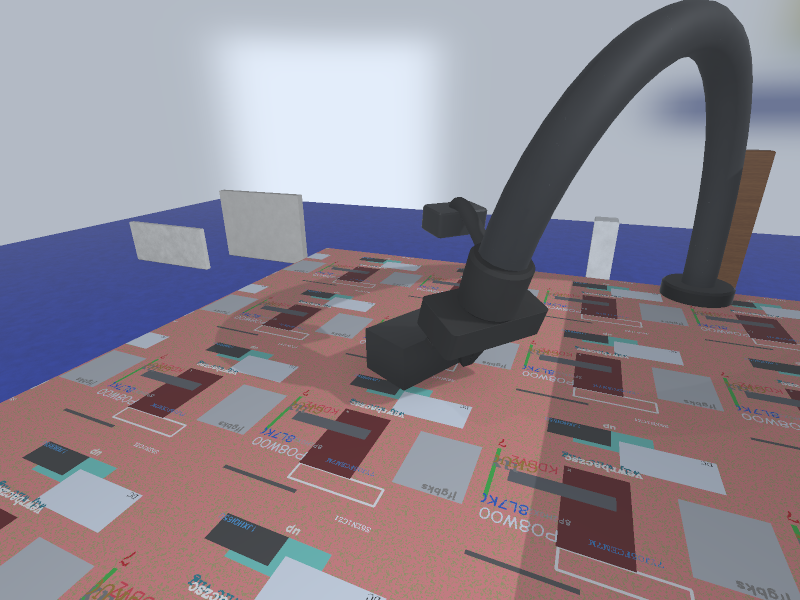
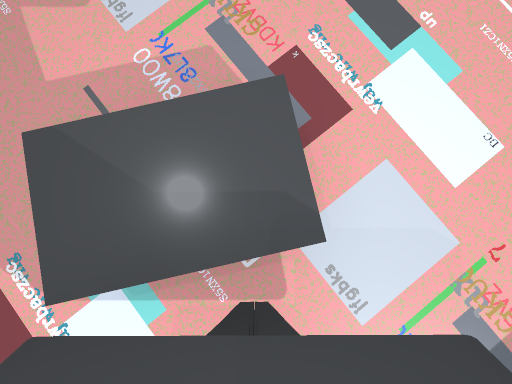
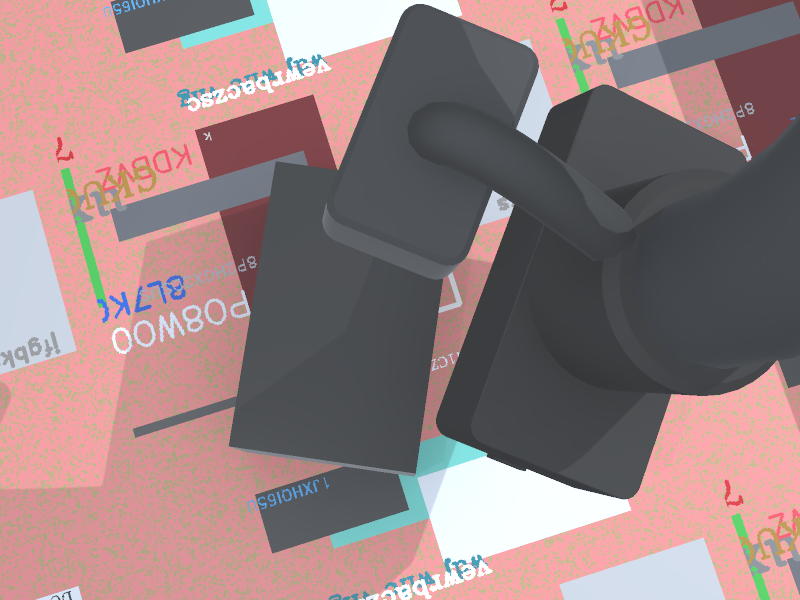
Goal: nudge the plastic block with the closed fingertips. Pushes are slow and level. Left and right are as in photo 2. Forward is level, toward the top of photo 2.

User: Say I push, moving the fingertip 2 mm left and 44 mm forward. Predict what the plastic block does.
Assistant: It slides, and turns counterclockwise by about 20° (seen from above).
